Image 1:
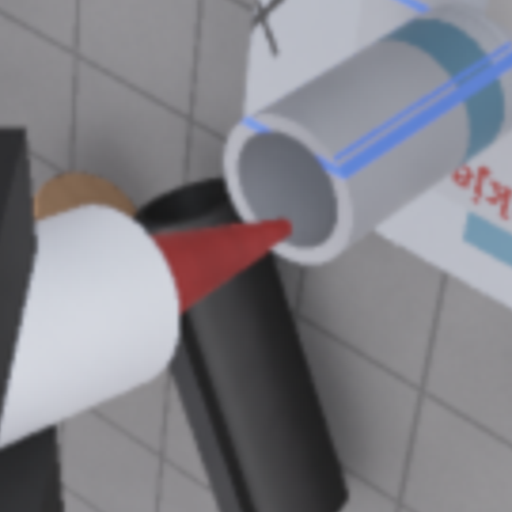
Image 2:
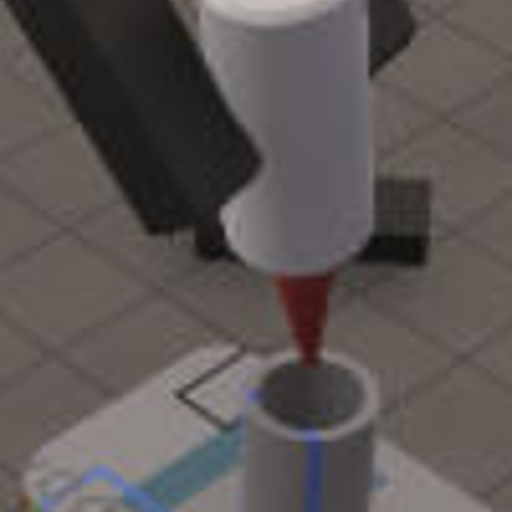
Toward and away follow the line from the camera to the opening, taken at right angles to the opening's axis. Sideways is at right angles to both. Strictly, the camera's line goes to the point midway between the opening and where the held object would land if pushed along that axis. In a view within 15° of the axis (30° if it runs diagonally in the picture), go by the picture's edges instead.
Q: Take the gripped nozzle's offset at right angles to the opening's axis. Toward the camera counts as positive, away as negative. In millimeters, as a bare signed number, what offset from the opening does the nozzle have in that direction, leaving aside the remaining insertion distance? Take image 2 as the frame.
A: -3.3
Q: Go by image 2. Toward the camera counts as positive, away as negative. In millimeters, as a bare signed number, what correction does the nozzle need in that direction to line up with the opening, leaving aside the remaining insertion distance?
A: 3.3
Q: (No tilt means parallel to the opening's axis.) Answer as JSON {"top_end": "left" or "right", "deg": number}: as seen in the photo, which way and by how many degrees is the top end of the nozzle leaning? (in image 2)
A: {"top_end": "left", "deg": 5.1}
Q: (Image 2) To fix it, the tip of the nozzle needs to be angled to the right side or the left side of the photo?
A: It needs to be angled to the left side.
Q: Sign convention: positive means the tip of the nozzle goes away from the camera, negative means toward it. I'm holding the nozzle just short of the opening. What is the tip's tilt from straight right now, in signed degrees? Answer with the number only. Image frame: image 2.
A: 10.0
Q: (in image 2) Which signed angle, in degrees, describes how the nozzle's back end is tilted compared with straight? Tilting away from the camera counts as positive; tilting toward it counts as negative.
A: -10.0°
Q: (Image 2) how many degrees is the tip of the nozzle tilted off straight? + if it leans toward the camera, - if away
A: -10.0°
